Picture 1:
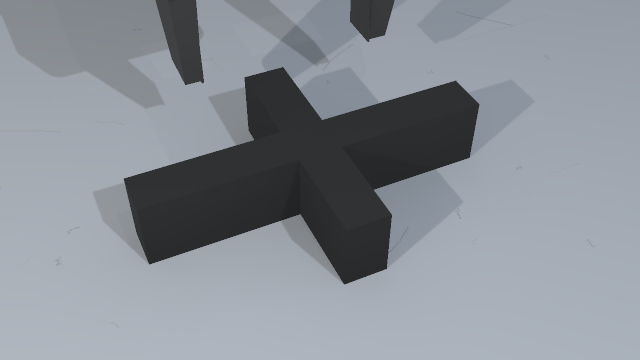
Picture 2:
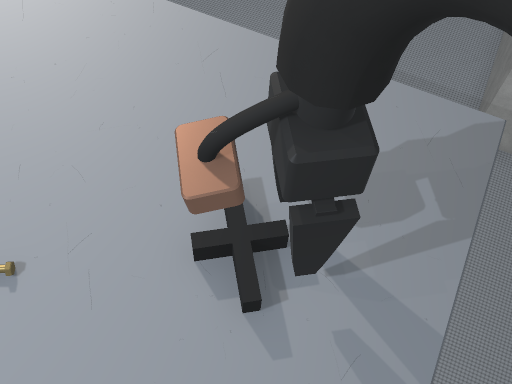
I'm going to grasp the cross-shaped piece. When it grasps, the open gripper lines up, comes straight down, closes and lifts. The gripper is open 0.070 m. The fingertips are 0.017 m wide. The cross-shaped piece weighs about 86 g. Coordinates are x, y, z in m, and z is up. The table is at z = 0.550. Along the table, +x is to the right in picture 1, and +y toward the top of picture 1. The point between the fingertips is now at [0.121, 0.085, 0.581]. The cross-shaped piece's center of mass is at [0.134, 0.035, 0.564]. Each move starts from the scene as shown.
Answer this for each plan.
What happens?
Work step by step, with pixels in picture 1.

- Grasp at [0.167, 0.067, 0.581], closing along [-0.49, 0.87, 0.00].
Open fingertips: [350, 34] and [450, 128]
Their height above the table: 0.031 m
Way in: clear.
Between the pads: nothing. They close 0.004 m short of it.
Answer: The fingers miss it, and close on air.

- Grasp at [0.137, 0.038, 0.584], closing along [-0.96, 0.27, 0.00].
Open fingertips: [228, 101] and [416, 135]
Their height above the table: 0.034 m
Way in: clear.
Between the pads: nothing. They close 0.007 m short of it.
Answer: The fingers miss it, and close on air.

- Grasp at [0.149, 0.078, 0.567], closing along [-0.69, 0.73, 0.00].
Open fingertips: [291, 54] and [411, 130]
Their height above the table: 0.017 m
Way in: a finger hits the cross-shaped piece at [429, 99].
Answer: A finger hits the cross-shaped piece on the way in.

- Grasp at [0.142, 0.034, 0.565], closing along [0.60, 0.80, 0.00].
Open fingertips: [273, 221] and [384, 119]
Their height above the table: 0.015 m
Way in: a finger hits the cross-shaped piece at [404, 102].
Answer: A finger hits the cross-shaped piece on the way in.

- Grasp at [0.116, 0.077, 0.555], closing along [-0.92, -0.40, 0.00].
Open fingertips: [190, 136] and [346, 94]
Their height above the table: 0.005 m
Way in: clear.
The fingers overlap it by 0.022 m from their tips.
Width at the pads: 0.016 m
Once gripped, the pads press on it head-on.
Weight: about 86 g
Center of mass: [311, 167], 0.042 m horizontally from the middle of where it's gripped
The pads can hold that.
Answer: It's held firmly, and lifts cleanly.
